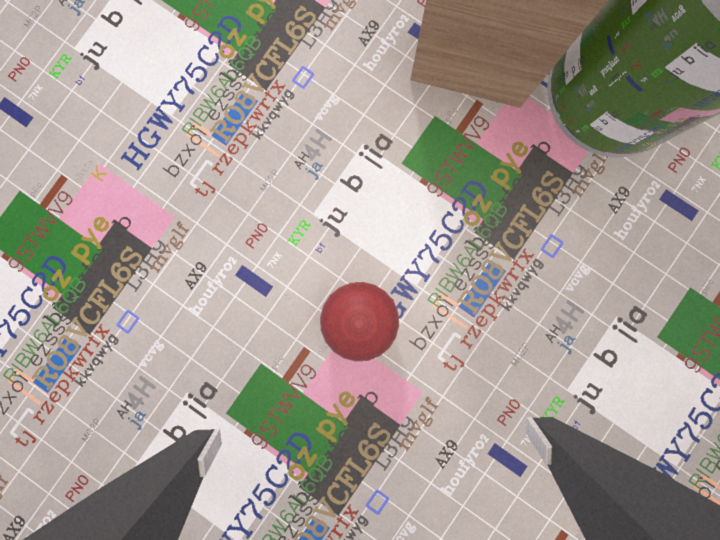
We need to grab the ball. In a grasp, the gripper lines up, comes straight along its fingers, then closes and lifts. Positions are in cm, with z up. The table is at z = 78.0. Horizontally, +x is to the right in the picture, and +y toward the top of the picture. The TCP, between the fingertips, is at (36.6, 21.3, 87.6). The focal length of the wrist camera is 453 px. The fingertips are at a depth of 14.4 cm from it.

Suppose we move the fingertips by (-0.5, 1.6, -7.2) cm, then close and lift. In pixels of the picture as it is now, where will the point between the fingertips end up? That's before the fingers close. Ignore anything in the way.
(360, 350)

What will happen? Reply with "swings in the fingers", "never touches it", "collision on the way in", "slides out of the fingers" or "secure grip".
slides out of the fingers
